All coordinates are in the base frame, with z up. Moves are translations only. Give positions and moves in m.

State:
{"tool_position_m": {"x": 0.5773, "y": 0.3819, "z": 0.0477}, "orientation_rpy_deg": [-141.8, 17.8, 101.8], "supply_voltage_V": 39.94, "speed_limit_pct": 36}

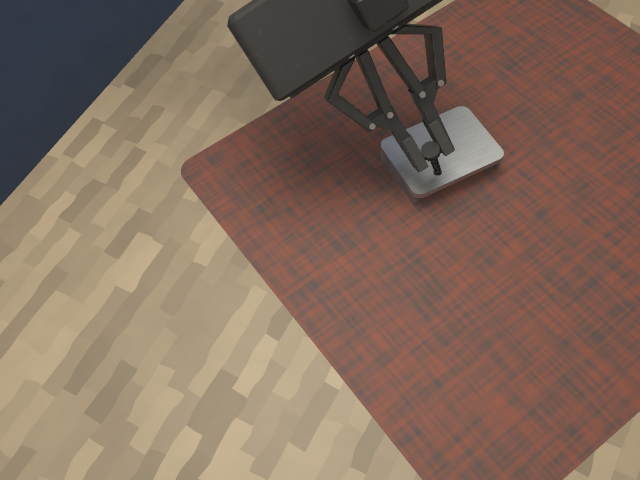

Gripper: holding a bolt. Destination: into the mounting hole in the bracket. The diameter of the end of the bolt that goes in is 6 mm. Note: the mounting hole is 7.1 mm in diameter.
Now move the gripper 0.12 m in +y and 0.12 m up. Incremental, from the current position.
{"x": 0.0000, "y": 0.1200, "z": 0.1200}
